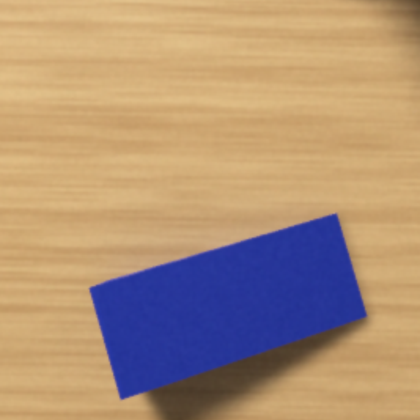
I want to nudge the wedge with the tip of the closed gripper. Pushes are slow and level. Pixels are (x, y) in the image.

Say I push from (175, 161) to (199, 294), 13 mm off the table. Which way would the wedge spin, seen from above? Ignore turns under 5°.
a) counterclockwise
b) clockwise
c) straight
c
